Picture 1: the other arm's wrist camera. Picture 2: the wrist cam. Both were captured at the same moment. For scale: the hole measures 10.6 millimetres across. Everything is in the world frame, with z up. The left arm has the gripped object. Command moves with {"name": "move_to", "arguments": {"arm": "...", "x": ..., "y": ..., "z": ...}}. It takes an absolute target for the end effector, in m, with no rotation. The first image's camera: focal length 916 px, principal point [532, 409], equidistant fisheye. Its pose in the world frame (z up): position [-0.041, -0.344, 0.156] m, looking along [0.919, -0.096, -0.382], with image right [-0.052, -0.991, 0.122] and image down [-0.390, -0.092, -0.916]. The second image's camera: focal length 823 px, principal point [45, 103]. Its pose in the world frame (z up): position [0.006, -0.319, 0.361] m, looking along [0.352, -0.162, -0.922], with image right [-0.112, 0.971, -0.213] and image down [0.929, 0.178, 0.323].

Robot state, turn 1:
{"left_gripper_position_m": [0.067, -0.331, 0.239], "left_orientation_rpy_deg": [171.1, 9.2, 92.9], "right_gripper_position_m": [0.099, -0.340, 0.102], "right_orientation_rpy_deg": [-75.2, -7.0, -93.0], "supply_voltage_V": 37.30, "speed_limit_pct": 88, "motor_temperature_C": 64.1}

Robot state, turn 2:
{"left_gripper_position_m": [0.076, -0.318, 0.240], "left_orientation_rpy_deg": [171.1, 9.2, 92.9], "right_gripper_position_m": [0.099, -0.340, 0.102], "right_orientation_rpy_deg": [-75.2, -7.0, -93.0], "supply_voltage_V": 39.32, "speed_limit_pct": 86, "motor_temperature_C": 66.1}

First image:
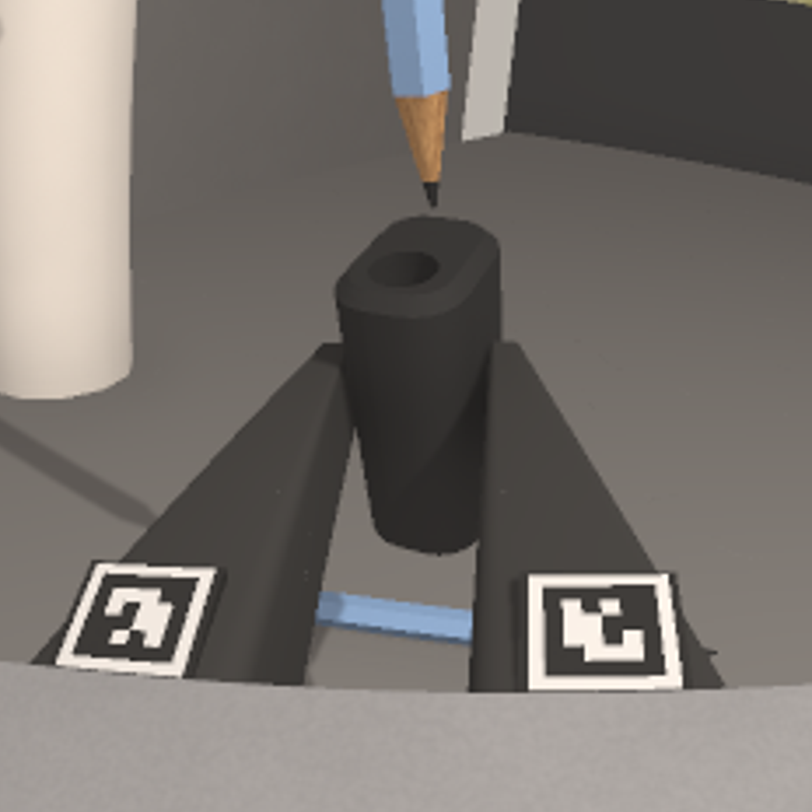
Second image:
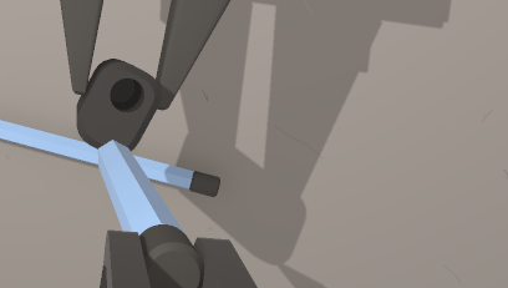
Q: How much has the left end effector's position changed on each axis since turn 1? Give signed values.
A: [0.009, 0.013, 0.001]
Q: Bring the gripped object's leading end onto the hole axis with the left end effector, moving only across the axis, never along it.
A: {"name": "move_to", "arguments": {"arm": "left", "x": 0.061, "y": -0.315, "z": 0.235}}
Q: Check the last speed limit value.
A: 86%
